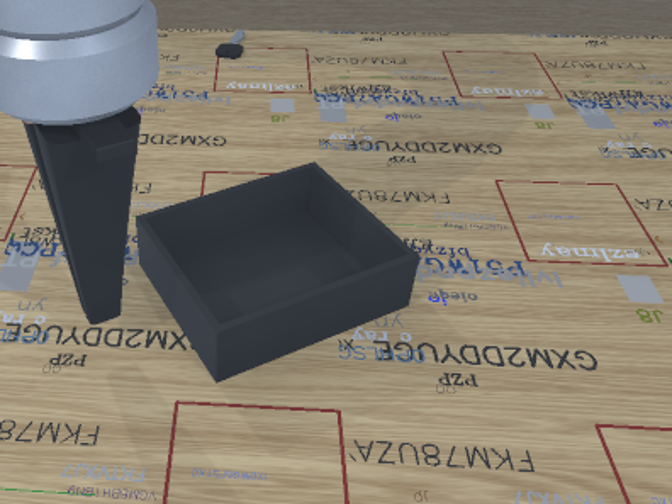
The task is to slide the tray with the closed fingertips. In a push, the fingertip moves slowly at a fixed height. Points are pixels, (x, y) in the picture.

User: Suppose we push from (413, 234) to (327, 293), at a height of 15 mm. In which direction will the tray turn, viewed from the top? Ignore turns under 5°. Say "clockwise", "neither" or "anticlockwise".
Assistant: clockwise
